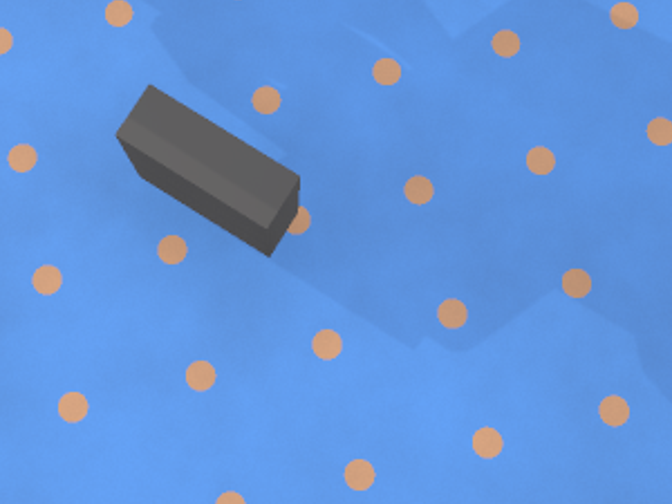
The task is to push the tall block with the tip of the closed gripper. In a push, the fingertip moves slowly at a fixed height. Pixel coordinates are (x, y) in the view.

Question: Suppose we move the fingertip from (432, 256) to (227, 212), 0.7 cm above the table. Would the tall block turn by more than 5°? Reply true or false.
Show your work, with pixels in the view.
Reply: In the view, it goes mostly left.
The center of mass is at (213, 176). Projected to the push's height, it's at (217, 190).
The push's line passes below the center of mass.
Pushing left, below the center of mass, turns it clockwise.
Answer: true
